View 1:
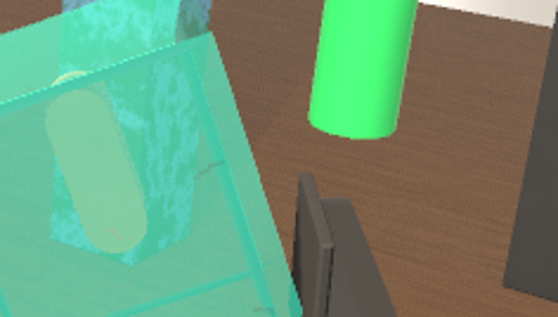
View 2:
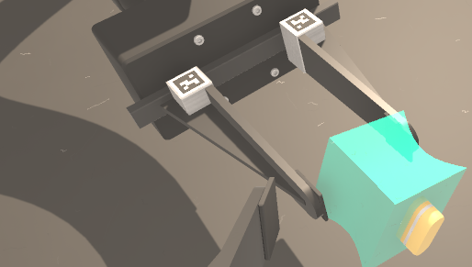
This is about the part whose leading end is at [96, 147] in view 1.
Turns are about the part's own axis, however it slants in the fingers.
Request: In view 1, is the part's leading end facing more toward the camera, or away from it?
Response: away
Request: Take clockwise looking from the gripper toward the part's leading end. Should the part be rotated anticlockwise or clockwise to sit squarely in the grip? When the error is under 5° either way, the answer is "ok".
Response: clockwise
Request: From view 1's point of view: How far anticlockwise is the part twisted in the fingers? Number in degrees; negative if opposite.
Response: 19
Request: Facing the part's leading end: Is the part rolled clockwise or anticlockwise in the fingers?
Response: clockwise
